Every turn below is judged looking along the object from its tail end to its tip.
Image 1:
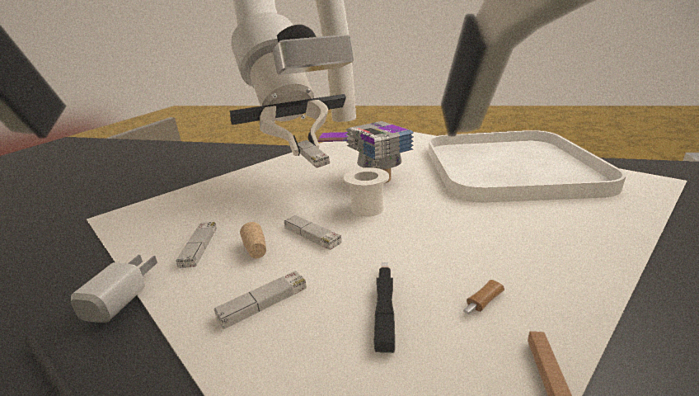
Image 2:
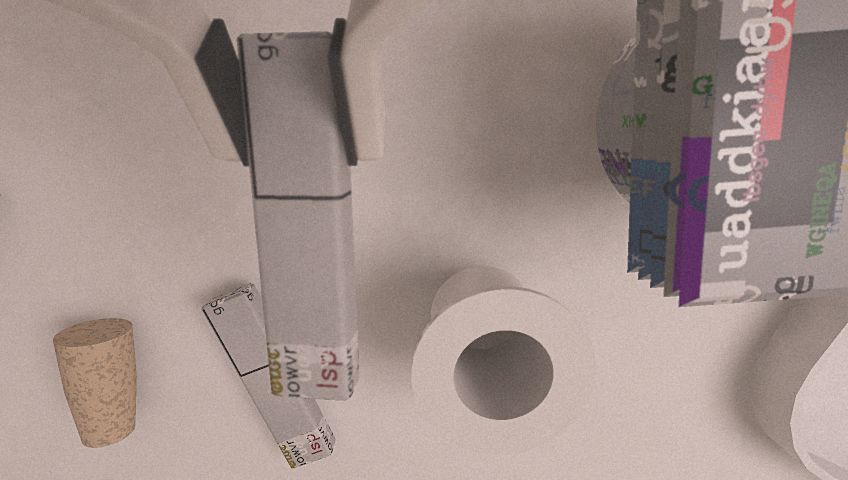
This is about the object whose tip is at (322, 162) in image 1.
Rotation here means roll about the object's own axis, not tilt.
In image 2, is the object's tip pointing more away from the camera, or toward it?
away
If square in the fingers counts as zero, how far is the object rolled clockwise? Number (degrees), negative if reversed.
6
